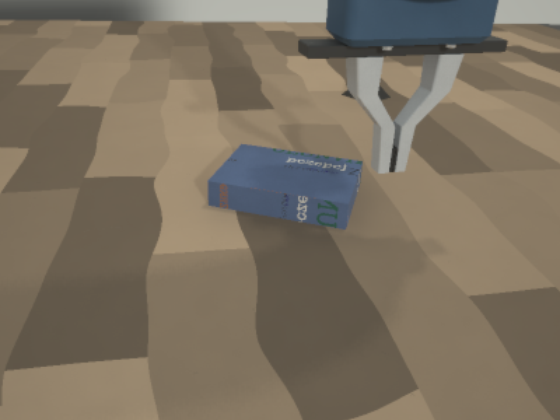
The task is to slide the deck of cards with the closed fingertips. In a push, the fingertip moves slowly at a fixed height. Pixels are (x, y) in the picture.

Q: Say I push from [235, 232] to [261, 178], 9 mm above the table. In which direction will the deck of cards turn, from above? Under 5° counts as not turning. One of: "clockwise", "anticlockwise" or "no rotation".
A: clockwise
